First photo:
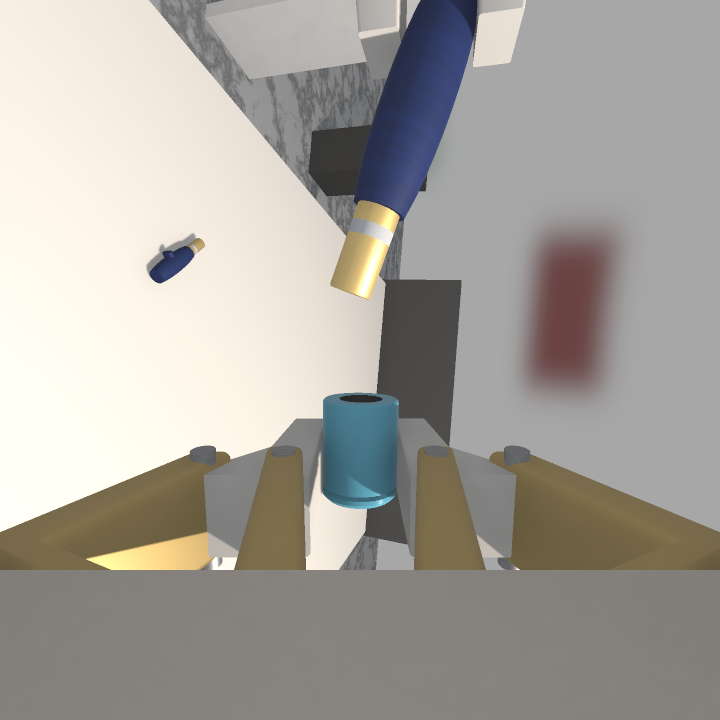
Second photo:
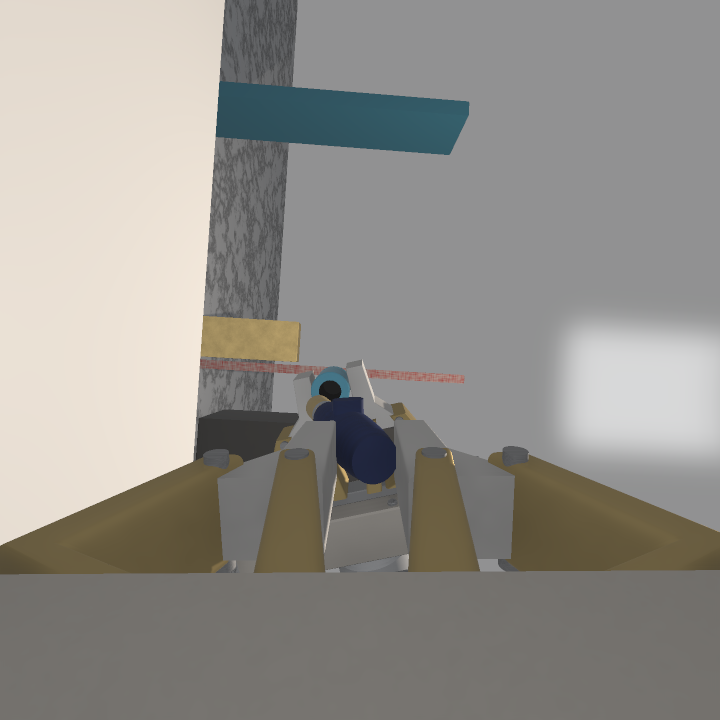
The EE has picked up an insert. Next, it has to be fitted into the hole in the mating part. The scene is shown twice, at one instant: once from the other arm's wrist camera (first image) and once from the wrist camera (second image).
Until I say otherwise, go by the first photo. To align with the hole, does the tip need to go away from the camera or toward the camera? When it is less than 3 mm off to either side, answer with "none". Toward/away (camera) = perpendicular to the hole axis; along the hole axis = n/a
none
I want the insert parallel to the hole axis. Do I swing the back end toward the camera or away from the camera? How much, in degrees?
Away, 4 degrees
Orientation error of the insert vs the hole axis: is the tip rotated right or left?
Left
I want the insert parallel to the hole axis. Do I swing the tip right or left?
Right
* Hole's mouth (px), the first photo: (360, 398)
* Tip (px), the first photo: (349, 292)
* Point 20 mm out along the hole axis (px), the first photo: (362, 316)
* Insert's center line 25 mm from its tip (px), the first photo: (386, 188)
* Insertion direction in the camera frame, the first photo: [-0.02, 1.00, 0.08]
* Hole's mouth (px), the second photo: (330, 391)
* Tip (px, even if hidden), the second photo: (318, 407)
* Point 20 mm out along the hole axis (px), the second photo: (325, 400)
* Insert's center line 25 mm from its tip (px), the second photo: (333, 421)
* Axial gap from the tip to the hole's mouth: 25.4 mm
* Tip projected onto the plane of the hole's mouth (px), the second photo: (324, 395)
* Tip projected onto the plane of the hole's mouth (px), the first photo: (348, 399)
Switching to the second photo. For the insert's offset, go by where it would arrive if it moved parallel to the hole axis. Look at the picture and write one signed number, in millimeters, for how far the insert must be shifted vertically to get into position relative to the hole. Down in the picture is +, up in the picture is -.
-1.8 mm
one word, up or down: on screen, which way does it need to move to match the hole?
up
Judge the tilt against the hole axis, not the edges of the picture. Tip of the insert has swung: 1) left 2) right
1
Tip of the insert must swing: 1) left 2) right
2
